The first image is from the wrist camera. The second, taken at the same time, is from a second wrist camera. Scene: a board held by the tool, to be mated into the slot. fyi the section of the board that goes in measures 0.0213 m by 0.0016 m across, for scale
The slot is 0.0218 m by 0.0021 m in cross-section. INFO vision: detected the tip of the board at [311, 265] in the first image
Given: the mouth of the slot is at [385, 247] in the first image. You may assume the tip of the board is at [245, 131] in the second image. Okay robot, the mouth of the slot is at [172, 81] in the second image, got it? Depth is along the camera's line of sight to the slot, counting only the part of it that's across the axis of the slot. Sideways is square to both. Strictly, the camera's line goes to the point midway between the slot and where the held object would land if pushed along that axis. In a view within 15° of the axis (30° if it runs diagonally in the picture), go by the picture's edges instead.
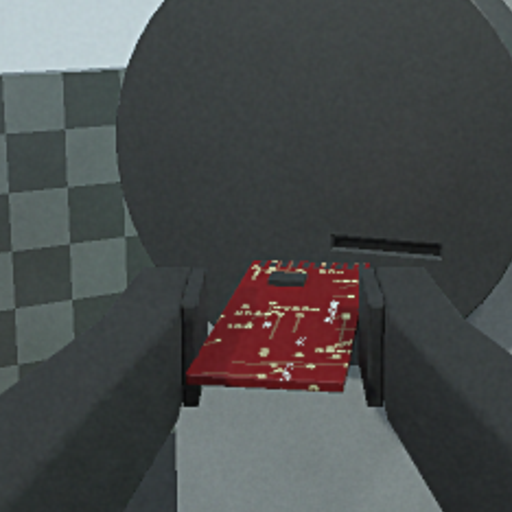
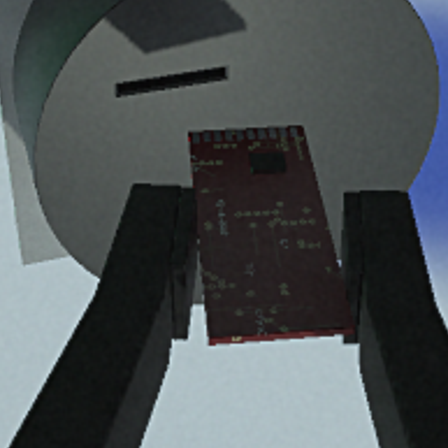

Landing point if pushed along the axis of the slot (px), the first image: [342, 239]
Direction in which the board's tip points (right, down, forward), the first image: [0.14, -0.19, 0.97]

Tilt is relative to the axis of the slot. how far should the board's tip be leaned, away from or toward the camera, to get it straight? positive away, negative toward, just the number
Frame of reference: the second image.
-5°

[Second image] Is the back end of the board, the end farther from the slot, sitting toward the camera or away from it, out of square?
Toward the camera

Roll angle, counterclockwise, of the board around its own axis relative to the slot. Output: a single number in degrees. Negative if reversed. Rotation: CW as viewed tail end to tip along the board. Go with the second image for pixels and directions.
0
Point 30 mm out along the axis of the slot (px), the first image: [341, 290]
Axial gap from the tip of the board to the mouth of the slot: 20.1 mm
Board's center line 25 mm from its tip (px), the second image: [260, 213]

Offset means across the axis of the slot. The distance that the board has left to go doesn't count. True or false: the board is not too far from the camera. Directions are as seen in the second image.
False

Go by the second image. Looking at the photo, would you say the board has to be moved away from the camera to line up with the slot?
No

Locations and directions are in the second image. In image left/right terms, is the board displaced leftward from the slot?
No

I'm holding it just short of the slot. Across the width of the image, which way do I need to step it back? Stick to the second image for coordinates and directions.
To the left.
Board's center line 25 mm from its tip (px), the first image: [293, 310]
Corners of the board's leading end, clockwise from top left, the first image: [254, 259], [369, 263], [369, 272], [254, 268]
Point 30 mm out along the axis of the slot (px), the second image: [214, 165]
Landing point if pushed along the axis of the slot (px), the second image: [215, 77]

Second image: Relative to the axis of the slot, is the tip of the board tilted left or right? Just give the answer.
Right

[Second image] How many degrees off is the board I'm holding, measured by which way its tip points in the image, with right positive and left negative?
11°
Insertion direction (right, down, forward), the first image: [0.34, -0.17, 0.92]
